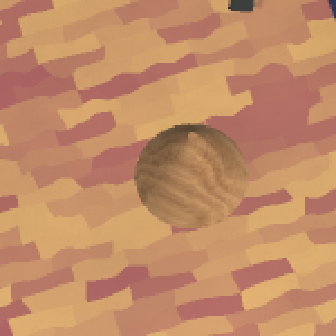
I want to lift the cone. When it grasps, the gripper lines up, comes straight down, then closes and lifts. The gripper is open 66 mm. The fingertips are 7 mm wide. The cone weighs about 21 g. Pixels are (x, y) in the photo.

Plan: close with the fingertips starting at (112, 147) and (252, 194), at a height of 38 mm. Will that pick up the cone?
No
